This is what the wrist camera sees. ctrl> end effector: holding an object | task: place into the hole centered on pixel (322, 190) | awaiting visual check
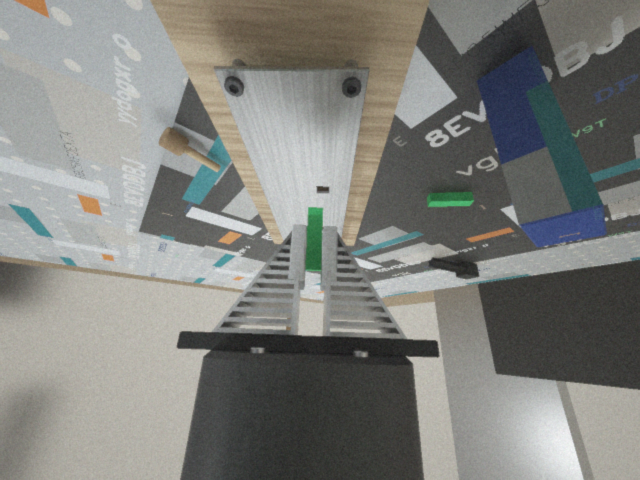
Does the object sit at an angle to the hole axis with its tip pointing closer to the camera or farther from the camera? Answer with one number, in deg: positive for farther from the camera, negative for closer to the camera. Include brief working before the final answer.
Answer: If it were straight, the object would be seen about 61° from end-on
It's seen about 72° from end-on
Its rear end leans 72 - 61 = 11° farther from the camera, so its tip points closer to the camera
Final answer: -11

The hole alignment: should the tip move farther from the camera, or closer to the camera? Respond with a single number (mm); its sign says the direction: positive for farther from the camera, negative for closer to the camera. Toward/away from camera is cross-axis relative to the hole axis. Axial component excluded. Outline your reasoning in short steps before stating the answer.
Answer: Tip at (315,209), hole at (322,190)
Gap along the axis ≈ 26.0 mm
Pushed straight in, it lands at (317,165)
Its miss has a component of 24.5 px closer to the camera
Scale that way ≈ 1.08 px/mm
Offset = 24.5 / 1.08 = 22.7 mm
Final answer: 22.7
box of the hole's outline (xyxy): [316, 186, 329, 193]
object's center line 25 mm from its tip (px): (313,261)
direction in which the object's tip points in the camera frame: [0.03, -0.98, 0.19]
